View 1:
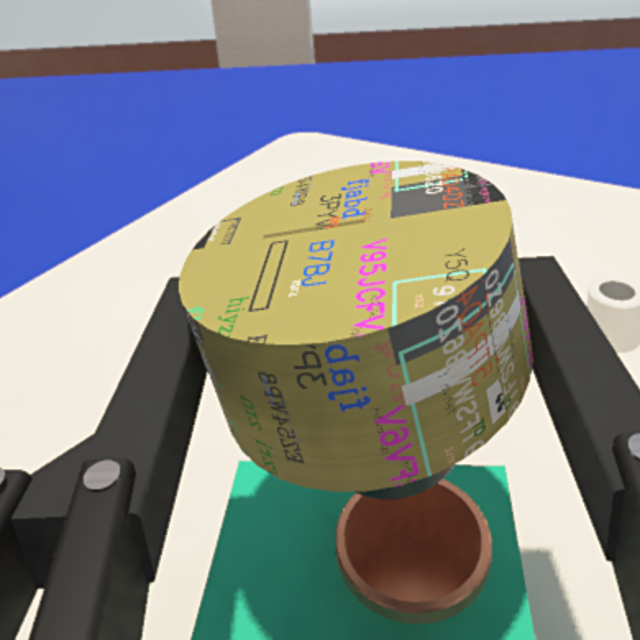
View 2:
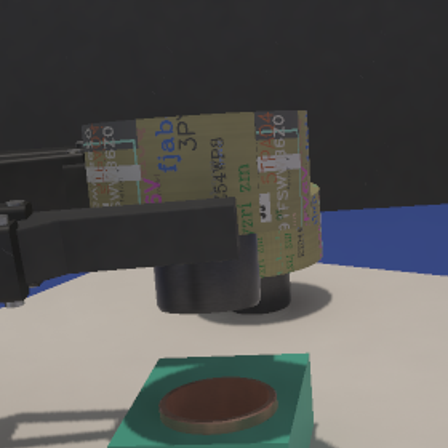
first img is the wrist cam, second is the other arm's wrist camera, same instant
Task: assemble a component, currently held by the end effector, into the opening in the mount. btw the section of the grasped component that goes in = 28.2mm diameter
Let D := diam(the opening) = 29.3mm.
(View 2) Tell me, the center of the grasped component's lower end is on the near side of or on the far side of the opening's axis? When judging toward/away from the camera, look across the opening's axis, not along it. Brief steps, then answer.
View 2: tip at (209, 305), opening at (217, 398)
View 1: tip at (395, 442), opening at (412, 534)
Let g be the gap along the axis, d the offset away from view 2's camera, and s the offset to the right in view 2
s ≈ 0.5 mm
In view 2 it looks 25.1 mm out along the axis: 0.93 g + 0.38 d = 25.1
In view 1 it looks -2.8 mm across the axis (right is positive): -0.98 d - 0.19 s = -2.8
Solving: g = 25.9 mm, d = 2.8 mm
So: Far side
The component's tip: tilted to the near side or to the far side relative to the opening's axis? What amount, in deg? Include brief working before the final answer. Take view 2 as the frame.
If it were straight, the component would be seen about 73° from end-on
It's seen about 82° from end-on
Its rear end leans 82 - 73 = 9° to the far side, so its tip points to the near side
So: 9 degrees to the near side
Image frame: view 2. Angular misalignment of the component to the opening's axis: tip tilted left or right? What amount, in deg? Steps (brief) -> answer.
Tip at (209, 305)
30 mm back along its center line: (200, 191)
If it were straight, that would be at (197, 194)
The difference has a component of 3.4 px right
At about 3.84 px/mm, that's 3.4 / 3.84 = 0.9 mm
Its rear end leans asin(0.9 / 30) = 2° that way, so its tip points left
So: 2 degrees left
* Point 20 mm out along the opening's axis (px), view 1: (410, 464)
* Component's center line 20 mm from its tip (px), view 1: (374, 363)
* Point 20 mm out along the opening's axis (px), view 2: (210, 330)
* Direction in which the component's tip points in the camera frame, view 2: [0.06, 0.96, 0.29]
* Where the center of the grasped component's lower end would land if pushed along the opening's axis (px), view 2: (218, 394)
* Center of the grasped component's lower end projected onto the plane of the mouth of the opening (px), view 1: (399, 534)
